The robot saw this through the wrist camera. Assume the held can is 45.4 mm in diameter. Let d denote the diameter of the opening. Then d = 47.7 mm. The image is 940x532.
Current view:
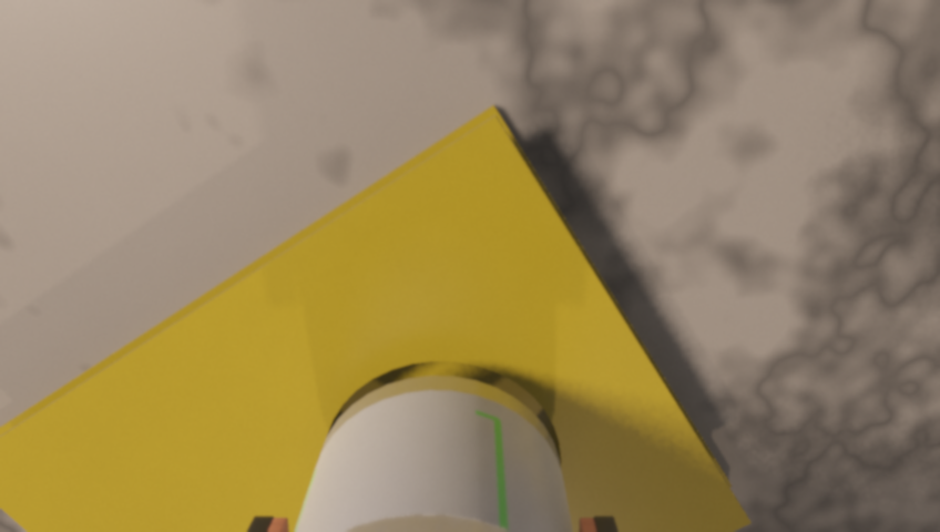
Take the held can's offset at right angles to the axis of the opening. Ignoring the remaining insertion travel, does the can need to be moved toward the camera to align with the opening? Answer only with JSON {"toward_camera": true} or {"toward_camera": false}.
{"toward_camera": false}

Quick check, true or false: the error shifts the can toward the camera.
True

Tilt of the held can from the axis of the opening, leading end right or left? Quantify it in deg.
0°
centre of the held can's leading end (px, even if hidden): [440, 474]
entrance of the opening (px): [442, 465]
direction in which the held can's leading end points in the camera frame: [-0.01, -0.36, 0.93]
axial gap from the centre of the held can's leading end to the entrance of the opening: 6.7 mm
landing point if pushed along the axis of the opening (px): [442, 452]
